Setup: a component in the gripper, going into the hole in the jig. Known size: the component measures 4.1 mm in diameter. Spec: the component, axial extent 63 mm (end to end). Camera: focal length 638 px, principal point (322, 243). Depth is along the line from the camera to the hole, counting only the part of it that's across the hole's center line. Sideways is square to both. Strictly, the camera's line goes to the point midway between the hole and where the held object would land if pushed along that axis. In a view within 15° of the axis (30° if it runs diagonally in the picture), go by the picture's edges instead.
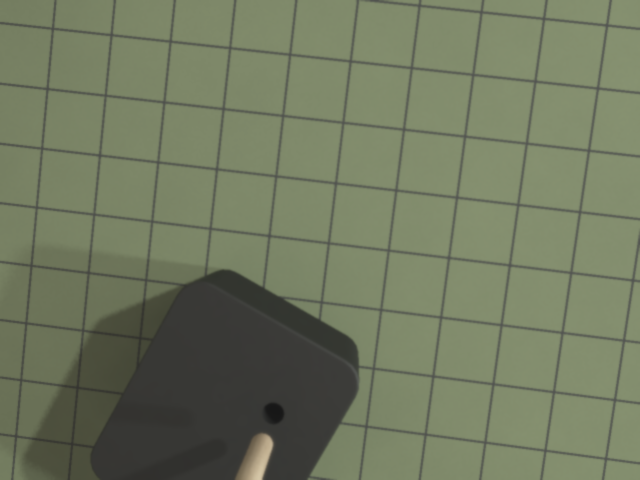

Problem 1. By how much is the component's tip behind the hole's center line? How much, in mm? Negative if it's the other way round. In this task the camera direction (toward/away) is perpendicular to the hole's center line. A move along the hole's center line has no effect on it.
+3.0
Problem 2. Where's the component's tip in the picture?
(261, 444)
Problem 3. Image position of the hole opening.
(273, 413)
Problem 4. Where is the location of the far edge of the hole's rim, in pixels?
(269, 423)
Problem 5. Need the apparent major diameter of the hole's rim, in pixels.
22 px
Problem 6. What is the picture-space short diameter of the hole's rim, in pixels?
22 px
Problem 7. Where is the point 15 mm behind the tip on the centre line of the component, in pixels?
(249, 477)
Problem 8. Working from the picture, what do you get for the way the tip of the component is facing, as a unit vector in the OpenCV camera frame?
[0.05, -0.06, 1.00]
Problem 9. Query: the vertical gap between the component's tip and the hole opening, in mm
9.7 mm
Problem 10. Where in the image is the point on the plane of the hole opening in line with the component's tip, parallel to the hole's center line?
(268, 426)
